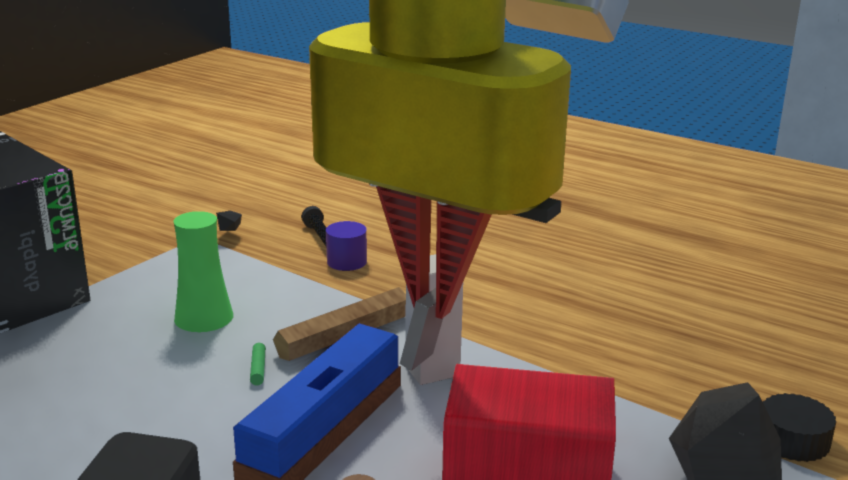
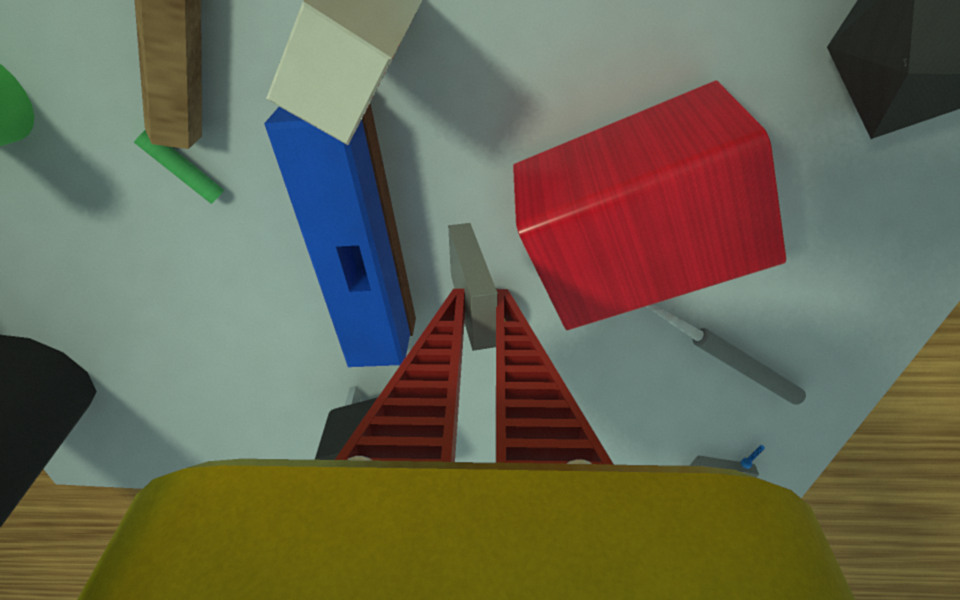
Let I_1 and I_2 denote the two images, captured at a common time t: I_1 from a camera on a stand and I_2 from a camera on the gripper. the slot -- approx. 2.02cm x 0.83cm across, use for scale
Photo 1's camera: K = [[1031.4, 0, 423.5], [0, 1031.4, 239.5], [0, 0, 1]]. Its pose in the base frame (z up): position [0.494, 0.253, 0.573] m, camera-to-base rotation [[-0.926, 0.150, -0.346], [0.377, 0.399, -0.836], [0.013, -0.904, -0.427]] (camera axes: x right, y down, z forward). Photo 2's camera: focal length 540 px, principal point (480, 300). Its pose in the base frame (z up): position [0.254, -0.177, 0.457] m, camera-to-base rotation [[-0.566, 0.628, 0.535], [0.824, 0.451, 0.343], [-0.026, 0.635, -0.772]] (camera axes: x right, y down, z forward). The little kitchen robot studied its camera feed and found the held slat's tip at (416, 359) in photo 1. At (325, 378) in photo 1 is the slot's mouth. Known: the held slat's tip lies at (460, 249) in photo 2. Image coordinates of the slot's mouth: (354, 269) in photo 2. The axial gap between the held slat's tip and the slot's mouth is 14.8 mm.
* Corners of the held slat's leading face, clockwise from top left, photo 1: (399, 364), (421, 347), (432, 354), (411, 371)

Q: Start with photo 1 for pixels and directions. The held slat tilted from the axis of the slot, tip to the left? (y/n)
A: Yes

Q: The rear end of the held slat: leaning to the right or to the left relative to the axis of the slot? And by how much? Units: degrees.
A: 11 degrees right

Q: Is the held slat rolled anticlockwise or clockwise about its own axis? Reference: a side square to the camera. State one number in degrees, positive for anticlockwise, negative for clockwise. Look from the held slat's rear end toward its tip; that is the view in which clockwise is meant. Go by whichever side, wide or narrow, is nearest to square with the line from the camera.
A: -24
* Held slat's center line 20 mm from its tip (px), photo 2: (472, 286)
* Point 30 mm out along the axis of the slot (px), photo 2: (334, 325)
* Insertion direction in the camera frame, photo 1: [-0.01, 0.90, 0.43]

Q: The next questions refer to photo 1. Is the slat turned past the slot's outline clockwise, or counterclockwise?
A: clockwise
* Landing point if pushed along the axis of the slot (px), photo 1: (416, 385)
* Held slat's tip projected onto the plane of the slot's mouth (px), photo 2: (462, 224)

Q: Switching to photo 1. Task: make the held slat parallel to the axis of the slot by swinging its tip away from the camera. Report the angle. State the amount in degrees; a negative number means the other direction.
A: -7

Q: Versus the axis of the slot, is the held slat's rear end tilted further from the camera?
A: No
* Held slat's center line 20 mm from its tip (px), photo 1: (425, 325)
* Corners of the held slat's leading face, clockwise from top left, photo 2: (447, 224), (470, 222), (471, 272), (450, 275)

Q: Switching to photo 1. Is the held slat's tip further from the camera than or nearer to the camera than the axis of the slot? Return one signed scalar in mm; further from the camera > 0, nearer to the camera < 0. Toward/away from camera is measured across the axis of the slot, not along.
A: -8

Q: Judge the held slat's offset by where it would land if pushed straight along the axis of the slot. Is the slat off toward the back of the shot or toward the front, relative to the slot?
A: Toward the front
